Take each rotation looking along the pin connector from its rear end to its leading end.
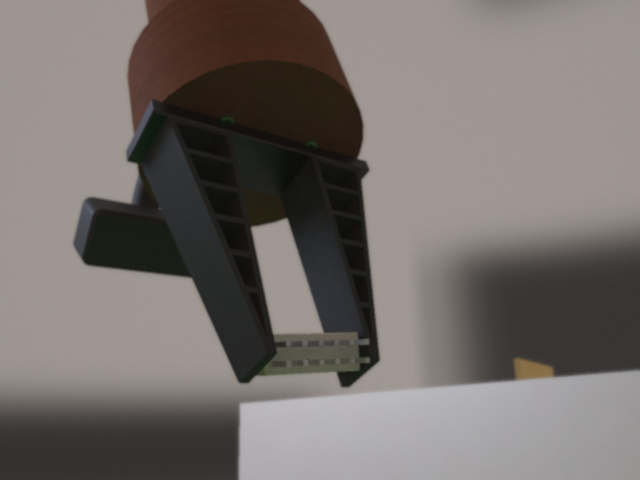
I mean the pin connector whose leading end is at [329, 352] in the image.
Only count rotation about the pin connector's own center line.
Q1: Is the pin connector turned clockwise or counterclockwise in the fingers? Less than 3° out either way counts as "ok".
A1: Clockwise
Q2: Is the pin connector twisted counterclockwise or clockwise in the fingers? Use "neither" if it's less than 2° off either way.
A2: Clockwise
